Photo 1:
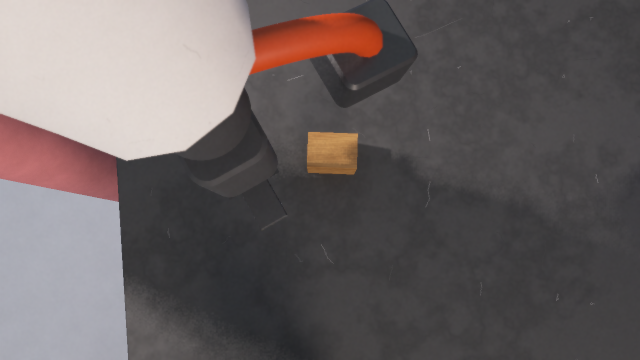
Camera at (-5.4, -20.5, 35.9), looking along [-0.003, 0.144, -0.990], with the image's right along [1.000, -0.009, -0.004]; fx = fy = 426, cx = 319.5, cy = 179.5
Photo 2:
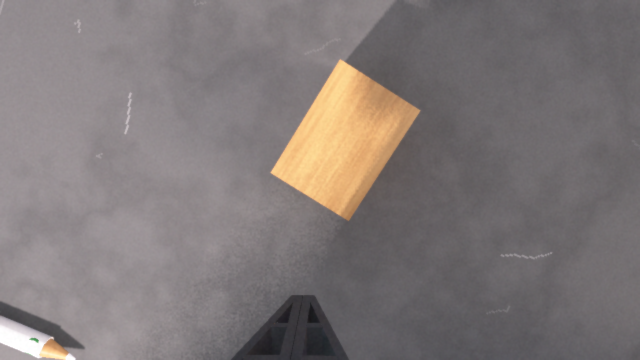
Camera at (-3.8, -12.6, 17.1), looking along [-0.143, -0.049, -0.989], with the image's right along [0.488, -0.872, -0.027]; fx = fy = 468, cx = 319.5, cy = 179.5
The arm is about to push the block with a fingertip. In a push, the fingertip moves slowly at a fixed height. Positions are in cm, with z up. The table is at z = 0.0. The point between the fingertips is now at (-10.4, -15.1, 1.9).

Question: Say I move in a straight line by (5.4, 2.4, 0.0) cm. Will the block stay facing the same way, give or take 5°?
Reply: No

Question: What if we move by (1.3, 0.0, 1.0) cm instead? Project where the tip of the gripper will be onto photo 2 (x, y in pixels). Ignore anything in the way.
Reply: (321, 292)
